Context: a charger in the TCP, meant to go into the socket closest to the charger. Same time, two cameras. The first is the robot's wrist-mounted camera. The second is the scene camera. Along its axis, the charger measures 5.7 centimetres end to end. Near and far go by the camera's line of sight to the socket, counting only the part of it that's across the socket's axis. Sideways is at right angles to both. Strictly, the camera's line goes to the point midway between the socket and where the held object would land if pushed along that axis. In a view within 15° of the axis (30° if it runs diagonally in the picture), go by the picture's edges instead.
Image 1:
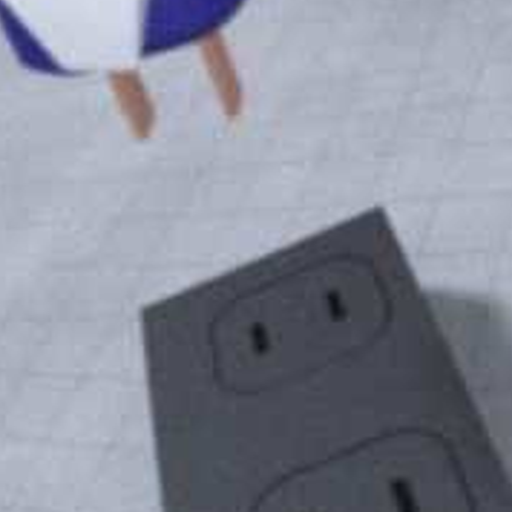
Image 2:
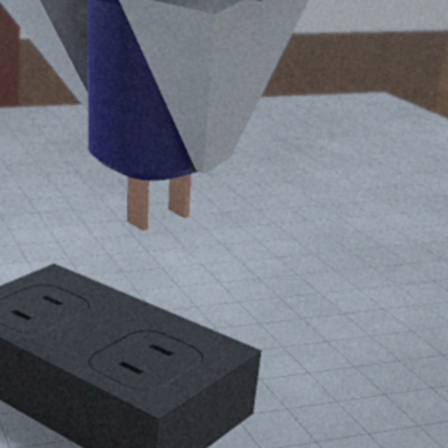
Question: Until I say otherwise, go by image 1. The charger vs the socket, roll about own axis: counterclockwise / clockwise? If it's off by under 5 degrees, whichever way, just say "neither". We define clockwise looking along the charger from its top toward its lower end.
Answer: Clockwise
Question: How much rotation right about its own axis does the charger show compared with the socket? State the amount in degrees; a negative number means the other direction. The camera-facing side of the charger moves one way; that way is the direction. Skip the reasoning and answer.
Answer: -14
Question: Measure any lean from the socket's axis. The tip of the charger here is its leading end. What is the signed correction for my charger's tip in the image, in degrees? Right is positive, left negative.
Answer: 3°
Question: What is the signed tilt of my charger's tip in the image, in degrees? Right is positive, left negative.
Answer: -3°
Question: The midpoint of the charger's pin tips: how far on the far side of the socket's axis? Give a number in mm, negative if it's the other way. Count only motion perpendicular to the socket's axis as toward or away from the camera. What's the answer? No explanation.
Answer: 1
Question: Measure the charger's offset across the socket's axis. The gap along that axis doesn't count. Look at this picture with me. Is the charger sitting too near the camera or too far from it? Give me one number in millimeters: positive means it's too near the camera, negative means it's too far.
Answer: -1 mm
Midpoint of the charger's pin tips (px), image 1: (191, 117)
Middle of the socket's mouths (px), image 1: (297, 321)
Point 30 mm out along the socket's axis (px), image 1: (217, 172)
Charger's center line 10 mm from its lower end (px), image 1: (164, 54)
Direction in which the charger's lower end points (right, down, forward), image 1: [0.28, 0.79, 0.54]
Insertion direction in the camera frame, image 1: [0.33, 0.77, 0.54]
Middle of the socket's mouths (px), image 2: (146, 358)
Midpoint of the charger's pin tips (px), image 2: (158, 220)
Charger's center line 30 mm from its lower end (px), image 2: (162, 100)
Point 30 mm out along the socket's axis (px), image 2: (154, 252)
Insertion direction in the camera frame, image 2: [-0.03, 0.92, 0.38]
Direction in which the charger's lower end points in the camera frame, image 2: [0.01, 0.91, 0.42]
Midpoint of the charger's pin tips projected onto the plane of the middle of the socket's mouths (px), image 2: (147, 360)
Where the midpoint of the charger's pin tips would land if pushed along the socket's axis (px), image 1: (298, 317)
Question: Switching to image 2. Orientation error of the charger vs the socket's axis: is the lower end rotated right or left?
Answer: Right
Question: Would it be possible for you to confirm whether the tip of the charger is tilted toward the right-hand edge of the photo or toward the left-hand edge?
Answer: It is tilted toward the right-hand edge.
